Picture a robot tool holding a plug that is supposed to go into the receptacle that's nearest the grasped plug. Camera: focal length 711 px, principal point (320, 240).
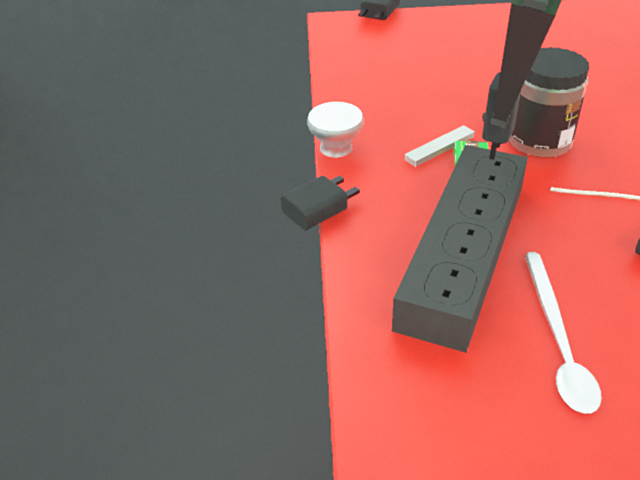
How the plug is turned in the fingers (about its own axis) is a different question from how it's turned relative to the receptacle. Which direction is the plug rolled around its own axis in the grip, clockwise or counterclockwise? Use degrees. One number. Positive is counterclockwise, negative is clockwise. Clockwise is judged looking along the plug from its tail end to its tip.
0
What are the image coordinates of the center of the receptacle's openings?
(495, 170)
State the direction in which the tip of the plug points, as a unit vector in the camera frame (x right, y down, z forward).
[0.00, 0.81, 0.59]
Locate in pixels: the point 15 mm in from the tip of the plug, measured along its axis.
(497, 136)
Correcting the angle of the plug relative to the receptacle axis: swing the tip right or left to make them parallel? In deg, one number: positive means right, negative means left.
1
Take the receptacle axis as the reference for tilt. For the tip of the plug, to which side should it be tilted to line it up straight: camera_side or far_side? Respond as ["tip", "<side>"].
["tip", "far_side"]
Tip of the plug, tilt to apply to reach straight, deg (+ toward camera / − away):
-6°
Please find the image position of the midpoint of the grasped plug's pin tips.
(494, 152)
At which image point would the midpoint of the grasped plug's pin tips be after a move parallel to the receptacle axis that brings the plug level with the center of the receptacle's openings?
(492, 168)
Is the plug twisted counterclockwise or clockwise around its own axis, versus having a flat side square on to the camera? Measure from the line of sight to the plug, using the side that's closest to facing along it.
clockwise
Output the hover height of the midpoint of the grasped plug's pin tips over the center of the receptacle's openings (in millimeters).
16.8
